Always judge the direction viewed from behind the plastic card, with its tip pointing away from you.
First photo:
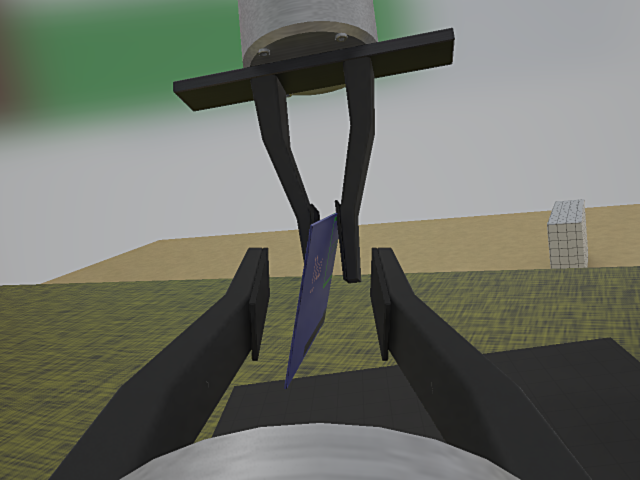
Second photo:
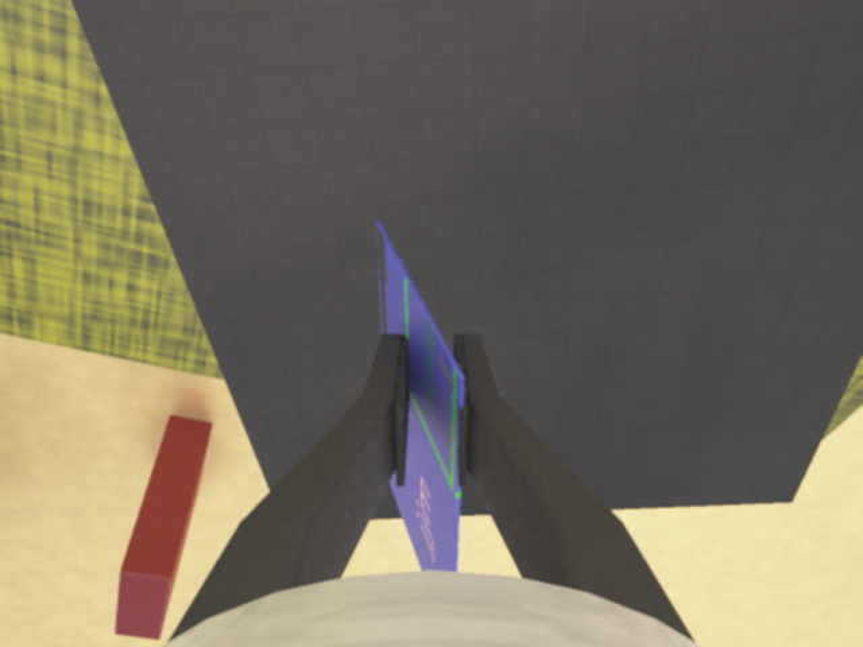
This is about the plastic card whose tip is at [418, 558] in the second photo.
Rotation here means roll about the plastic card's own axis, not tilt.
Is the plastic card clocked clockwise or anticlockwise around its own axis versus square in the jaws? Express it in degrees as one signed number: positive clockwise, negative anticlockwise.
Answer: -18
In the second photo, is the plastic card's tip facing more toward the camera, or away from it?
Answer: Away
